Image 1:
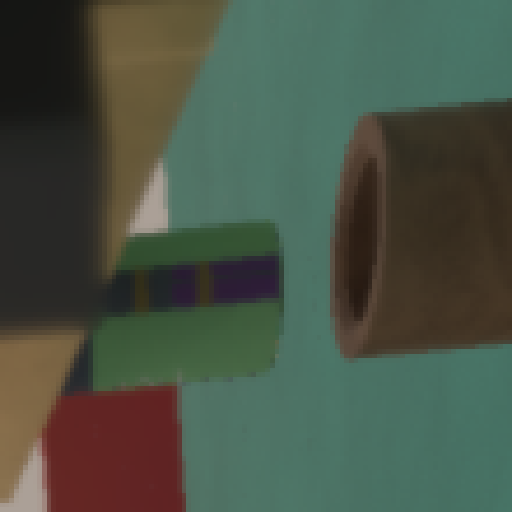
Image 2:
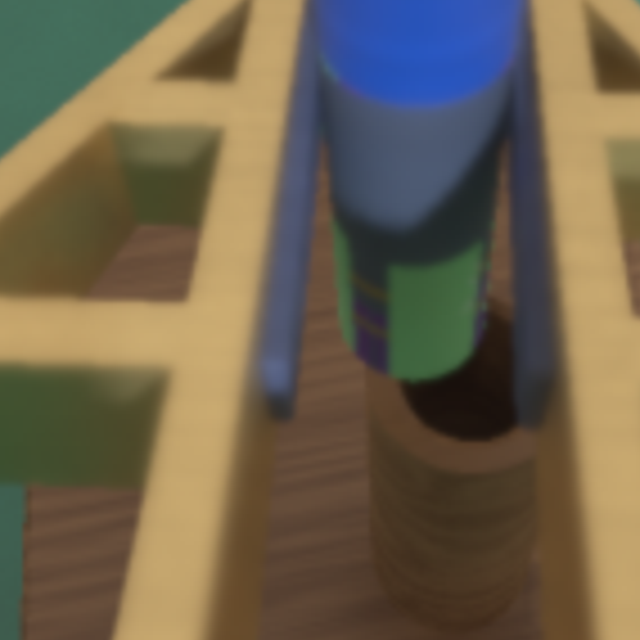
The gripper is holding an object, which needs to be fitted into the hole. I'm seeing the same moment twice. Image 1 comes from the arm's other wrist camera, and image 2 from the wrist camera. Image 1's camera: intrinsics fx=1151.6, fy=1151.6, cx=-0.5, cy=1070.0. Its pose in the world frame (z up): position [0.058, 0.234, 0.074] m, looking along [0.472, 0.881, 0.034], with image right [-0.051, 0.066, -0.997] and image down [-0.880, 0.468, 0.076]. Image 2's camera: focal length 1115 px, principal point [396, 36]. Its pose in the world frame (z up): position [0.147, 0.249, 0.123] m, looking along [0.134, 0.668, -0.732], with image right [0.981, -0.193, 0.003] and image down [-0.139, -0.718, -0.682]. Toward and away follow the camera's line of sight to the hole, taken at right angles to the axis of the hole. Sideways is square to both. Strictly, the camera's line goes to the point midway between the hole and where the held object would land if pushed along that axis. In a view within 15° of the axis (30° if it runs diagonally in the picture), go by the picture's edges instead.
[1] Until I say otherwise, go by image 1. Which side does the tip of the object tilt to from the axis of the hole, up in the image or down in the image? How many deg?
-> 0°
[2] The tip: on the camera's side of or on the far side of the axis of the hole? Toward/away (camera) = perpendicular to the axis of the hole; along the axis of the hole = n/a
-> Camera's side
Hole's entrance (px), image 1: [356, 242]
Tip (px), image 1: [270, 299]
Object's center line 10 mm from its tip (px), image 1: [147, 312]
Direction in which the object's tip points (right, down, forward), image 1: [1.00, -0.08, -0.04]
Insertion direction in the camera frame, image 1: [1.00, -0.08, -0.03]
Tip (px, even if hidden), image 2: [411, 314]
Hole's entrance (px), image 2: [470, 367]
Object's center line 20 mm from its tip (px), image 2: [414, 144]
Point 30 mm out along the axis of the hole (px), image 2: [497, 124]
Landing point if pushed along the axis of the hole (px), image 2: [410, 362]
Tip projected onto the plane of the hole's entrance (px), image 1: [363, 290]
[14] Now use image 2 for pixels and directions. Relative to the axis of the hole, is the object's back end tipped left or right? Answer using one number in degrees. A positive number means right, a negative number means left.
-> 0
